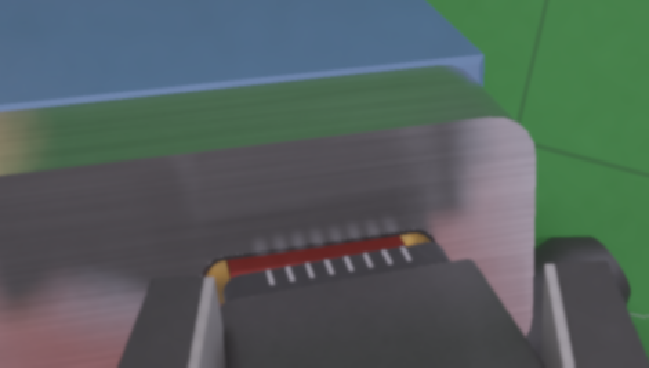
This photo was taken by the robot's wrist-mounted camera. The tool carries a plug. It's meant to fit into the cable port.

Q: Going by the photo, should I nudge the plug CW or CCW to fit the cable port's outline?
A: Nudge it 2° CW.

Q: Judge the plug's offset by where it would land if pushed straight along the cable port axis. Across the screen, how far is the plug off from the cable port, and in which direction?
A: 1.3 mm to the right

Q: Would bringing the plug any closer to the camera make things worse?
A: No

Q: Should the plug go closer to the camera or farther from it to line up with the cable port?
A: Closer

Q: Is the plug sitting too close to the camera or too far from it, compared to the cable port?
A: Too far
